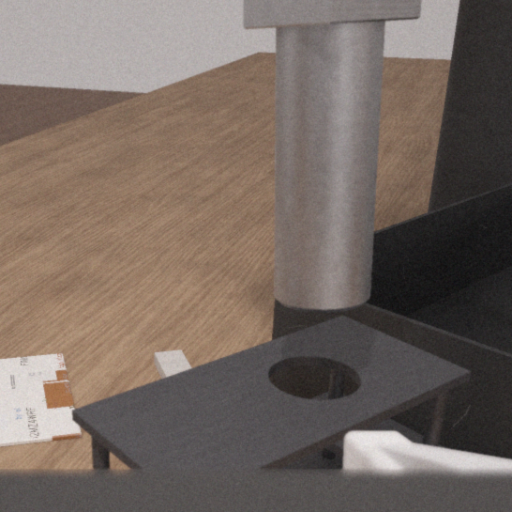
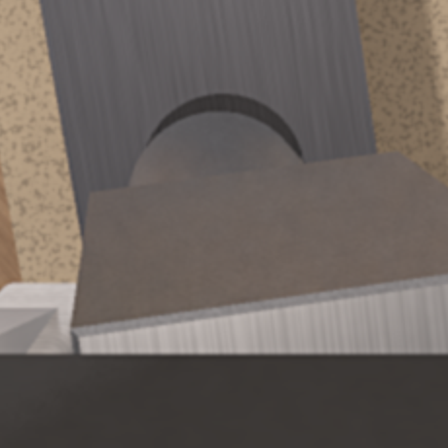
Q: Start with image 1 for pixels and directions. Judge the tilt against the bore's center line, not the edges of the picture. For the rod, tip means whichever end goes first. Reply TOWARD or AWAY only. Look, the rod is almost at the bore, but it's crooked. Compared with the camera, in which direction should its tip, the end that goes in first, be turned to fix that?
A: AWAY
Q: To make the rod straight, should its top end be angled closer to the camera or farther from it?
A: It should be angled closer to the camera.
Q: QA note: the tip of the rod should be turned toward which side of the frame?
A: Left
